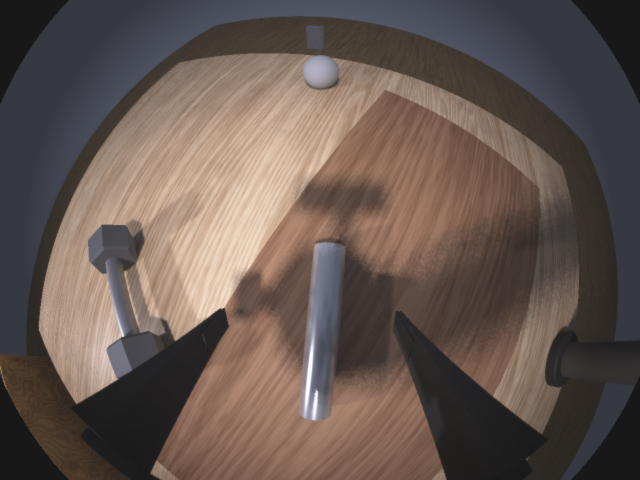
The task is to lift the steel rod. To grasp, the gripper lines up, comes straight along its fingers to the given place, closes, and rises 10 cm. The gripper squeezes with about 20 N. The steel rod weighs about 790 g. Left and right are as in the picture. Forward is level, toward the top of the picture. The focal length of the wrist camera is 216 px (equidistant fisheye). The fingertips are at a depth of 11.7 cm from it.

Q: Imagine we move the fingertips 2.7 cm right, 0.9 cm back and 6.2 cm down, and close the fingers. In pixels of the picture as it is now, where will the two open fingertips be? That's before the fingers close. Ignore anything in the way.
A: (287, 326) and (401, 323)

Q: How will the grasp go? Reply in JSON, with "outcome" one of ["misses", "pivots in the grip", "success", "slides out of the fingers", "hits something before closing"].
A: {"outcome": "success"}

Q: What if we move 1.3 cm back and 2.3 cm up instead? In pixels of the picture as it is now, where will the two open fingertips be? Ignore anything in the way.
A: (208, 342) and (408, 348)

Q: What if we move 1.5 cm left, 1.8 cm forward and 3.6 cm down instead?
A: (230, 291) and (359, 294)
